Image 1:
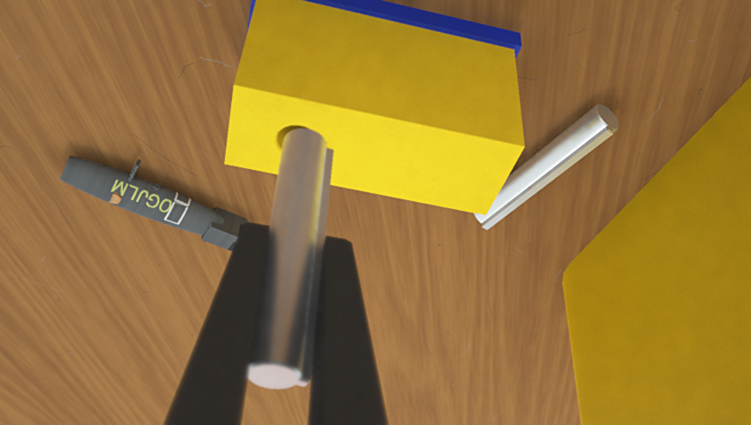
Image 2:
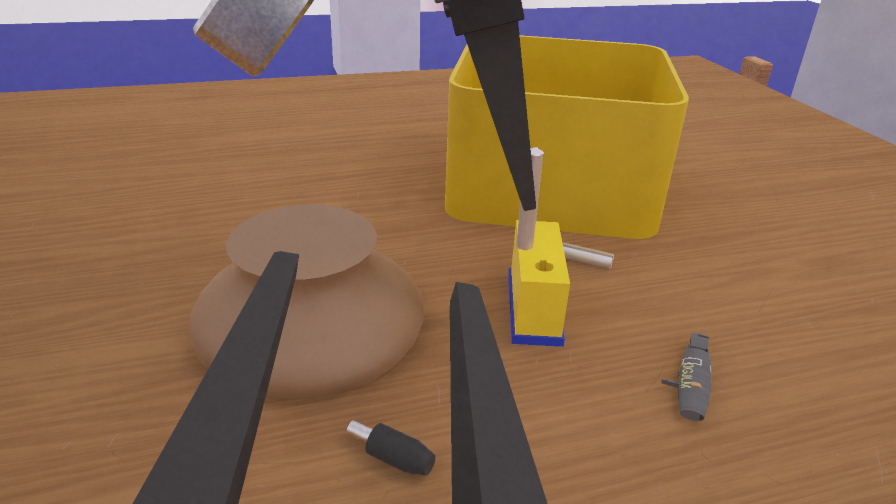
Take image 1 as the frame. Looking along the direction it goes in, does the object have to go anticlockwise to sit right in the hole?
Yes
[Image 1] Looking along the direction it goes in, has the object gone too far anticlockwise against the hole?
No
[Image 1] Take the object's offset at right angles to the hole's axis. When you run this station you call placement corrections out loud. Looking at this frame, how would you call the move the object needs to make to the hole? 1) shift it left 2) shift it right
1
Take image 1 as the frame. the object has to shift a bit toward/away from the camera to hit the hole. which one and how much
away, 9 mm
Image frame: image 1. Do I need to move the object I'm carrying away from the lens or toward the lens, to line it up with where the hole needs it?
I need to move it away from the lens.
